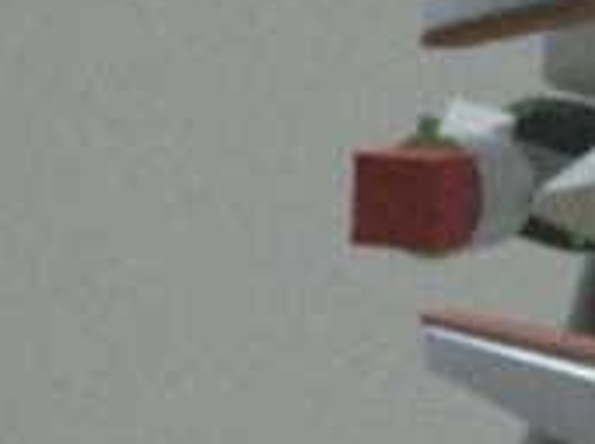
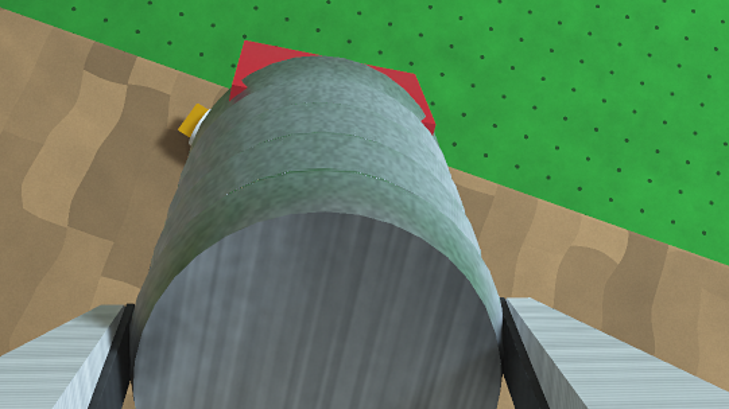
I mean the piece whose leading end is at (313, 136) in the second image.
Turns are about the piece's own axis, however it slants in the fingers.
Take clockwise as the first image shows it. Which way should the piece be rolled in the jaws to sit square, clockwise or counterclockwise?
clockwise

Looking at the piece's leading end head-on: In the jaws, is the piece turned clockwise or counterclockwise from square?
counterclockwise

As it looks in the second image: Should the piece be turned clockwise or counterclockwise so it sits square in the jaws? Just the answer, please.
counterclockwise

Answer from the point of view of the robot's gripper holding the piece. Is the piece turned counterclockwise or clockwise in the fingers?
clockwise

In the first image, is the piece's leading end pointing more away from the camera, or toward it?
toward
